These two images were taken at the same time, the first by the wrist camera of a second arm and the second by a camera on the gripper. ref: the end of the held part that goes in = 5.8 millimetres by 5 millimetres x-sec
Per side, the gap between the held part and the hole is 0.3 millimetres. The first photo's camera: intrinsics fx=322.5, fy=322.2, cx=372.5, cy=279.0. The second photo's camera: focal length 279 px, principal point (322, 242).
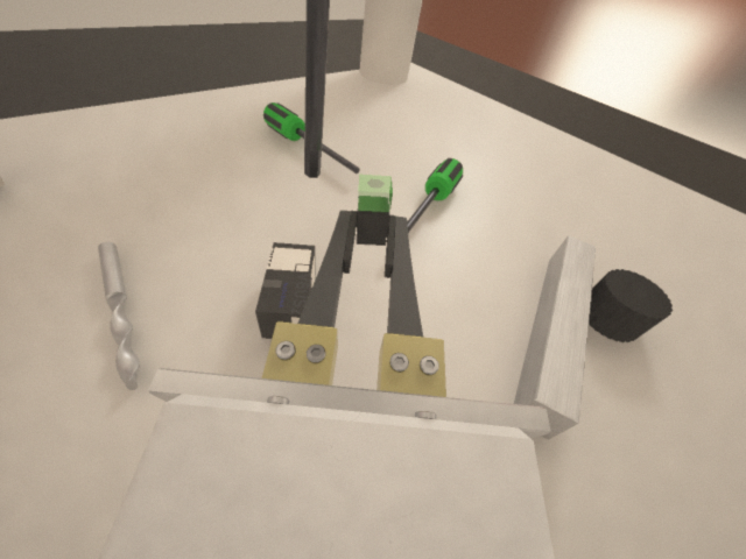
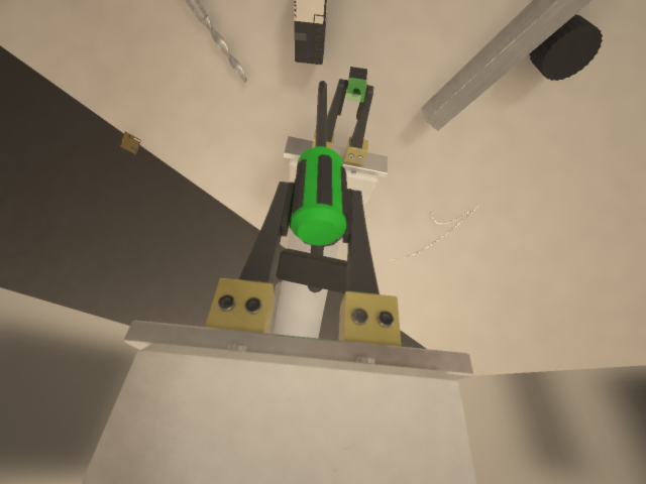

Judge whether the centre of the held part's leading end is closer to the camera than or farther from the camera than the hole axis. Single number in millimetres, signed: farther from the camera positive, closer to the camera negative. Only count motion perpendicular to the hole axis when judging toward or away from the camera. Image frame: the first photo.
3.3

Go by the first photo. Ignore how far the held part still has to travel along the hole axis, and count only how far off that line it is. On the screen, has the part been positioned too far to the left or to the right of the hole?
It has been positioned too far to the left.

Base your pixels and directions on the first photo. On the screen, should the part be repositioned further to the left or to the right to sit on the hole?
It should be repositioned further to the right.

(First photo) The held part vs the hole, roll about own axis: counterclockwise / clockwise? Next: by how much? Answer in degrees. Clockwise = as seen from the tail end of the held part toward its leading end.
Counterclockwise, 15°

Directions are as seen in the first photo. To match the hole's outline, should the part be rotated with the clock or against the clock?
with

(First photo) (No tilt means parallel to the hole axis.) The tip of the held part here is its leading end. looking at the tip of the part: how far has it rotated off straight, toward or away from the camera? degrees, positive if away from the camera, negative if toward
-2°

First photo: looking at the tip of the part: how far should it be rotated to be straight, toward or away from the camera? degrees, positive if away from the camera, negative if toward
+2°

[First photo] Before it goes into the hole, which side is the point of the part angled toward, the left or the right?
It's angled toward the left.

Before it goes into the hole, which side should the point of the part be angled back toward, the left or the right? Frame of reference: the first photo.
It should be angled back toward the right.
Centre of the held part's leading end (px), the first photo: (312, 174)
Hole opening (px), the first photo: (375, 183)
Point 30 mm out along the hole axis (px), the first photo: (384, 90)
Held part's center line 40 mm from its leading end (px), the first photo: (316, 37)
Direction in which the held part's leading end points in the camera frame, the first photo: [-0.17, 0.68, 0.72]
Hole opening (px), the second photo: (356, 92)
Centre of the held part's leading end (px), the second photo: (322, 84)
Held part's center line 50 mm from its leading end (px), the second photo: (321, 126)
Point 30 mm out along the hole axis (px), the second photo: (354, 117)
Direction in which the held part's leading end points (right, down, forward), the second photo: [0.01, -0.80, 0.60]
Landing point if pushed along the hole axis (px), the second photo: (322, 84)
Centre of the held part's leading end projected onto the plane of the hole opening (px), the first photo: (312, 175)

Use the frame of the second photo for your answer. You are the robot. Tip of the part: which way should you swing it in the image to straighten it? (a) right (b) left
a
